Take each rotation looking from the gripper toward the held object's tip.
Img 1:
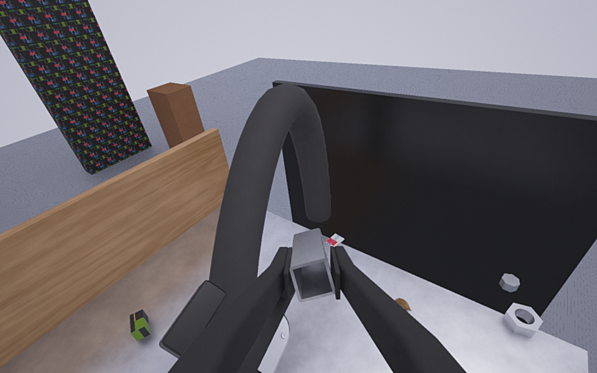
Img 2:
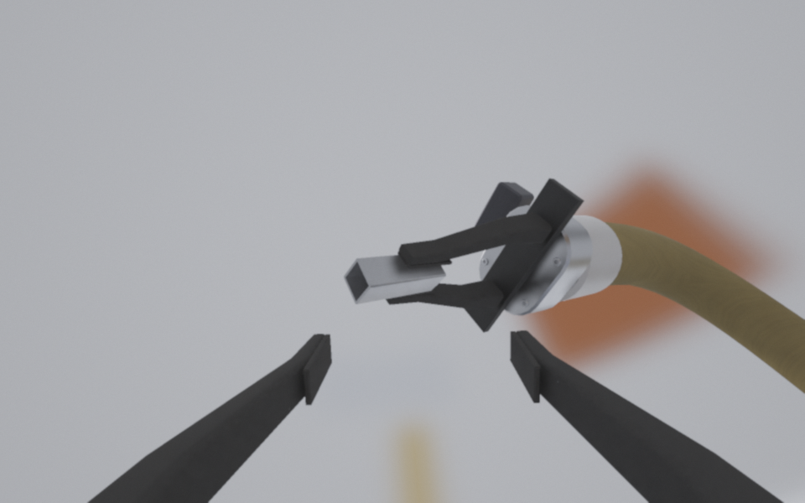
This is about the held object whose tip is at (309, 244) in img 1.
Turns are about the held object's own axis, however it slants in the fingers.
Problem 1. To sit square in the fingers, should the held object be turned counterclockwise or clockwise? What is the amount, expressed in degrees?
Clockwise, 14°
